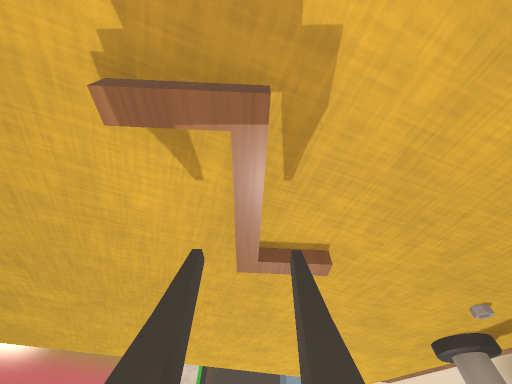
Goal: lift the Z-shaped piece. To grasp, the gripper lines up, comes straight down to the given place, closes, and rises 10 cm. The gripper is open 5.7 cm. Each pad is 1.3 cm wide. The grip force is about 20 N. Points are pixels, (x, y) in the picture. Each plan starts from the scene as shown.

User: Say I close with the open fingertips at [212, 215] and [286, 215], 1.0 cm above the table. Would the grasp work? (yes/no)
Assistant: yes

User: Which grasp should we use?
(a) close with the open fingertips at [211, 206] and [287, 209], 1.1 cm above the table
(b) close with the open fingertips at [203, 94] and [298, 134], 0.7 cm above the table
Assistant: (a)

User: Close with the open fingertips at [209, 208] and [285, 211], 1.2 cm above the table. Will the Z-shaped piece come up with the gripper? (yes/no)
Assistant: yes

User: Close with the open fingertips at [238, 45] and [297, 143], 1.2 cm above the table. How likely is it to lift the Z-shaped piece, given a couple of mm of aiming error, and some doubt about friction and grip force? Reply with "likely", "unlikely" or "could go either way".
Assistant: unlikely

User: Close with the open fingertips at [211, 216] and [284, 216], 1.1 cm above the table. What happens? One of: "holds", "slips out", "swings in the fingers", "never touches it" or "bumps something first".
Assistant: holds

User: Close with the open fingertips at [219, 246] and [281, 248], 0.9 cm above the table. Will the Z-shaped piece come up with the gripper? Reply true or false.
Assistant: true
